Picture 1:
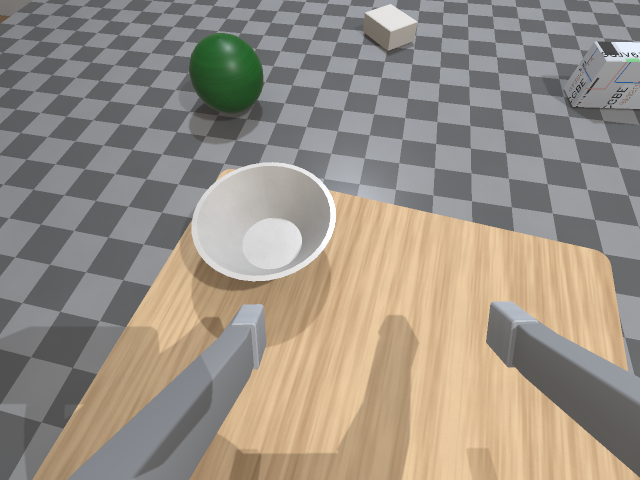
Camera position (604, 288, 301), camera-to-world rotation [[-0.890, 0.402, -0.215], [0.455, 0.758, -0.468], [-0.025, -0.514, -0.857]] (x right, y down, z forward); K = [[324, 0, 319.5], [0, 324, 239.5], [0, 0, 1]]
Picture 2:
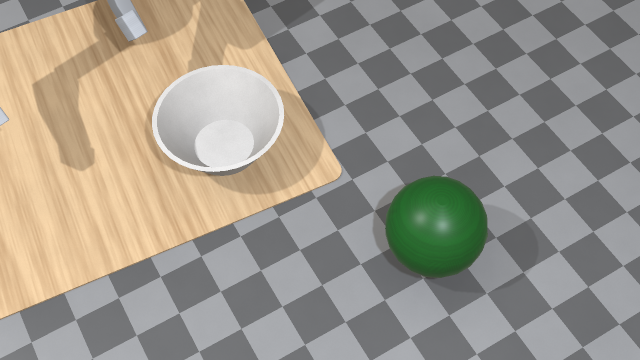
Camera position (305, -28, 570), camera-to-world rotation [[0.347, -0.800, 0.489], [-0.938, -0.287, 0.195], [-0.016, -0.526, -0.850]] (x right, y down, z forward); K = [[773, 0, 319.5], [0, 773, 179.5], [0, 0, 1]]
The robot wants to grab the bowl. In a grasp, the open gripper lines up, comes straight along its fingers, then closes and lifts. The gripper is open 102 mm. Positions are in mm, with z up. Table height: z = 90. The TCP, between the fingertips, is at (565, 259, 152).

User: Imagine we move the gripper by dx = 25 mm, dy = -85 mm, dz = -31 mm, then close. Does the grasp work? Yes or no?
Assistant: Yes

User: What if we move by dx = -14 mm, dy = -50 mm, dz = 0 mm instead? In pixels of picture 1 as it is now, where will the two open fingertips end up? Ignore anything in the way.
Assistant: (254, 232) and (443, 229)

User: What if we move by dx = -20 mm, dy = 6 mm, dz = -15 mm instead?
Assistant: (310, 326) and (514, 324)

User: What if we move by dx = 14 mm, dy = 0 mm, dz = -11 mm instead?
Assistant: (242, 345) and (454, 343)

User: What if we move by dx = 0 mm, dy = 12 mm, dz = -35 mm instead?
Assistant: (284, 364) and (476, 362)

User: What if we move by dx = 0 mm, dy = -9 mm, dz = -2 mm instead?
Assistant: (259, 310) and (473, 308)

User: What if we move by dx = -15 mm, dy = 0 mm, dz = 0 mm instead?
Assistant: (293, 311) and (511, 308)

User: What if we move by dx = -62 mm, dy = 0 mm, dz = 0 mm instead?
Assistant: (379, 268) and (584, 265)
